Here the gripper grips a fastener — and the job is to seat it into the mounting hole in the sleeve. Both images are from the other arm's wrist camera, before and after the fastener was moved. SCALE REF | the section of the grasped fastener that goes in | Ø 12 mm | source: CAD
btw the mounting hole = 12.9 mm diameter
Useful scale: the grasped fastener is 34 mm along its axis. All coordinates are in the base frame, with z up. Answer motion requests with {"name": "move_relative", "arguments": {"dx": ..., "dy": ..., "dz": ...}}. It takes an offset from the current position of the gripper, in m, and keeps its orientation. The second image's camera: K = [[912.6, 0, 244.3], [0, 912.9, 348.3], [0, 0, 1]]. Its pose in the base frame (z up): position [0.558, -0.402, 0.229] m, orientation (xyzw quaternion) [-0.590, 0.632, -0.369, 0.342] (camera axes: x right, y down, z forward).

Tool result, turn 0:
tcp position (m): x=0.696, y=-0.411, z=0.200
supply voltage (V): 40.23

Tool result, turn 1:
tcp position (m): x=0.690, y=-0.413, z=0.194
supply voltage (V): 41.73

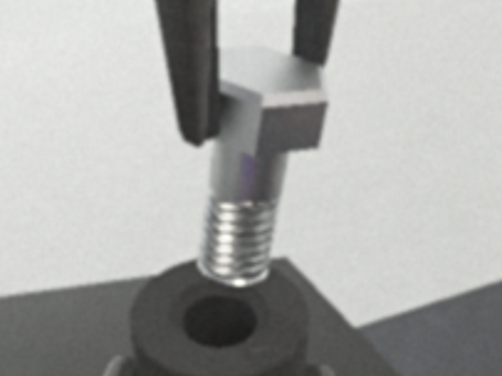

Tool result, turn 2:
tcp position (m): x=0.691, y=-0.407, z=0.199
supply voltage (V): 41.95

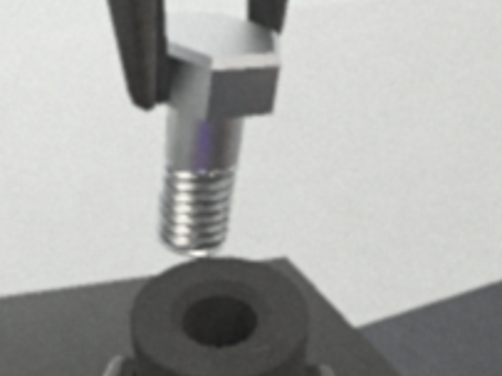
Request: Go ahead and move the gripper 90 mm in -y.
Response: {"name": "move_relative", "arguments": {"dx": 0.000, "dy": -0.090, "dz": 0.000}}
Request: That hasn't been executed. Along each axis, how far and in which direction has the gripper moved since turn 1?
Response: x=0.001, y=0.006, z=0.005
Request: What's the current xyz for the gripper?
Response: x=0.691, y=-0.407, z=0.199
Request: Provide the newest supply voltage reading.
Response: 41.95 V
